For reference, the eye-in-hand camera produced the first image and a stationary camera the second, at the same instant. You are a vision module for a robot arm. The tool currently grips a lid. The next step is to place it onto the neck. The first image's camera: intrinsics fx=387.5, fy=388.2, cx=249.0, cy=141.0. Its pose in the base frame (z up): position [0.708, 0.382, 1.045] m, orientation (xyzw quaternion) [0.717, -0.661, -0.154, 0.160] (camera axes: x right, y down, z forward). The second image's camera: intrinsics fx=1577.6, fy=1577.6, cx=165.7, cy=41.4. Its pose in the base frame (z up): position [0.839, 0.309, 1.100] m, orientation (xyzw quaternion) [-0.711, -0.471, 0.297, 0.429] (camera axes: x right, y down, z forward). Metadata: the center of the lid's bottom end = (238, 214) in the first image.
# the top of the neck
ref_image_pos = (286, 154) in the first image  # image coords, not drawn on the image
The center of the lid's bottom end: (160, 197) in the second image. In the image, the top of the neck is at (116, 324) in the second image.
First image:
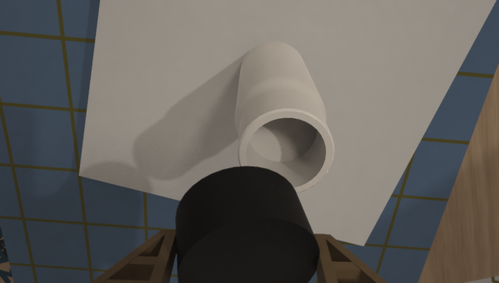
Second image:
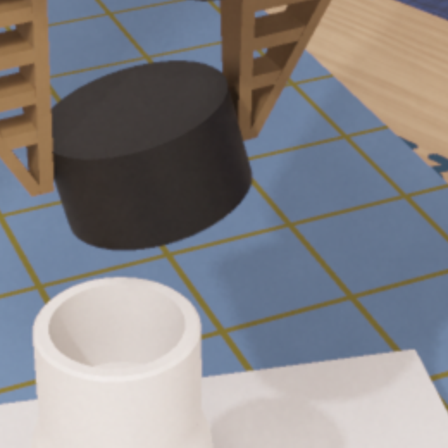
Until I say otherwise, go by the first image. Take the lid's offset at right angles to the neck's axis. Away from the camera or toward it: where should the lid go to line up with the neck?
Toward it

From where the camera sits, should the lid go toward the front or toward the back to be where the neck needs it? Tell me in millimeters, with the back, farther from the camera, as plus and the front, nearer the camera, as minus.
-7.7 mm

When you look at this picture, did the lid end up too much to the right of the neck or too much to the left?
left

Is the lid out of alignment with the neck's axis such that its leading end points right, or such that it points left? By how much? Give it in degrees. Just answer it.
left, 11°

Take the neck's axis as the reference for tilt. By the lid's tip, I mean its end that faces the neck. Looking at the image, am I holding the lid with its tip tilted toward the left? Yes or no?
Yes

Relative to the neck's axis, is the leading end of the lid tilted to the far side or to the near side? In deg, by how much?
near side, 9°

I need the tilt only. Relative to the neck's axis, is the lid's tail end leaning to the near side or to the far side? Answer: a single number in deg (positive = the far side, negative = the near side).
+9
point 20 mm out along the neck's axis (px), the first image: (293, 200)
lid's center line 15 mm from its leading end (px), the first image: (250, 268)
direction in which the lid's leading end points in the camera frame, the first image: [-0.18, -0.56, 0.81]
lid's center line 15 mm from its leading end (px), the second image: (133, 110)
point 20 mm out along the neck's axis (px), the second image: (112, 209)
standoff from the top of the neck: 13.7 mm
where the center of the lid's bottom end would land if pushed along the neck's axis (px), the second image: (162, 273)
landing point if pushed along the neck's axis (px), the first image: (240, 182)
